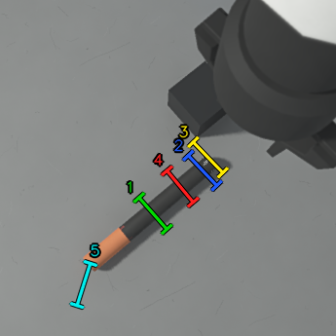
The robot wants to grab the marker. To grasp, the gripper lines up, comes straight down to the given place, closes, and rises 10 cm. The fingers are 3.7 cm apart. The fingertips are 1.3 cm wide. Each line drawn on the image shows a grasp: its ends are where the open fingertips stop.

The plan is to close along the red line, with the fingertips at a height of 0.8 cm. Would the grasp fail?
No.
